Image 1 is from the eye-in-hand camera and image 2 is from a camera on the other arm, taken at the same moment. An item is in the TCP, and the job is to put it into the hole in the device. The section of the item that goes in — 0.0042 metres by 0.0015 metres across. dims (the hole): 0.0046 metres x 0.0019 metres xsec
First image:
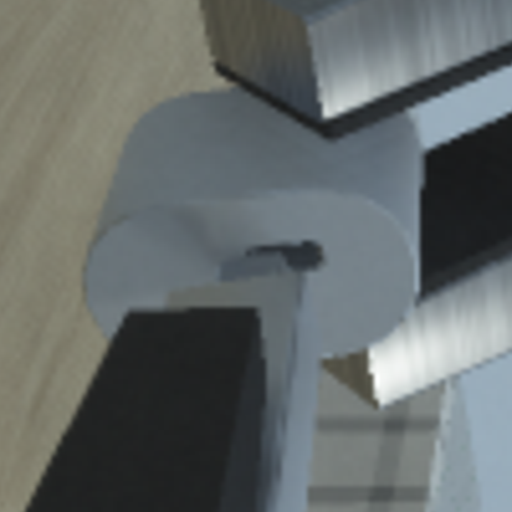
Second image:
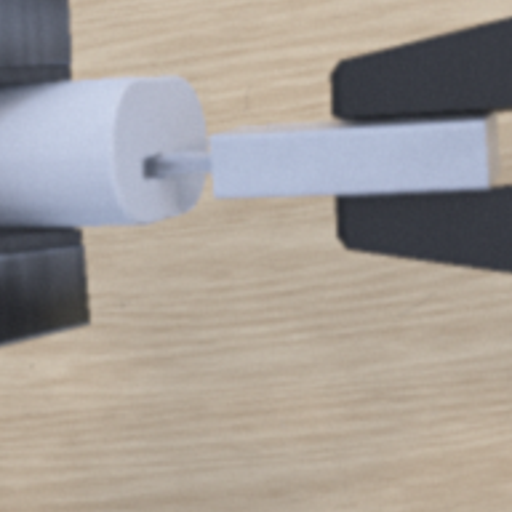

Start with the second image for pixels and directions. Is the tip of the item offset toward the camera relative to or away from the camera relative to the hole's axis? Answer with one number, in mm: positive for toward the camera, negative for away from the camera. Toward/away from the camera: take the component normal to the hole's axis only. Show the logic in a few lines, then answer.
The second image: tip at (164, 163), hole at (154, 167)
The first image: tip at (254, 265), hole at (284, 258)
Let g be the gap along the axis, d the offset away from the second image's camera, and s the offset downward in the second image
s ≈ -0.3 mm
In the second image it looks 0.9 mm out along the axis: 0.92 g + 0.4 d = 0.9
In the first image it looks -1.8 mm across the axis (right is positive): -0.97 d - 0.24 s = -1.8
Solving: g = 0.1 mm, d = 1.9 mm
Answer: -1.9

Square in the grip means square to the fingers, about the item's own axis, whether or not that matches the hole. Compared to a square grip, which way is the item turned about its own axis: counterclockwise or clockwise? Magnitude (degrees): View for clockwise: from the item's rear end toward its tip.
Counterclockwise, 8 deg
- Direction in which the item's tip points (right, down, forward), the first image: [0.01, -0.44, 0.90]
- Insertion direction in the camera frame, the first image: [0.01, -0.44, 0.90]
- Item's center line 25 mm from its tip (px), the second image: (448, 151)
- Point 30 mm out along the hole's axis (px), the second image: (504, 151)
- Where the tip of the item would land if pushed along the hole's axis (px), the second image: (163, 164)
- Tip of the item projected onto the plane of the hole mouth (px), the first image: (254, 264)
